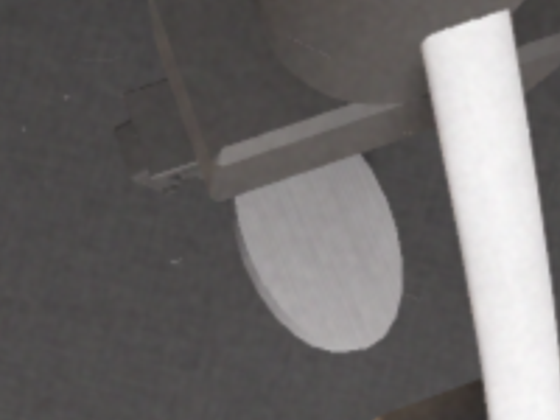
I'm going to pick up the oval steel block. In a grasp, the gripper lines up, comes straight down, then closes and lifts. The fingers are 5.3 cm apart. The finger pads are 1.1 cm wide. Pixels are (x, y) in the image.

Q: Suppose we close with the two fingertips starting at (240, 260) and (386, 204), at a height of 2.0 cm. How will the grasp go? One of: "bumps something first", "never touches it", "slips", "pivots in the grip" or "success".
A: success
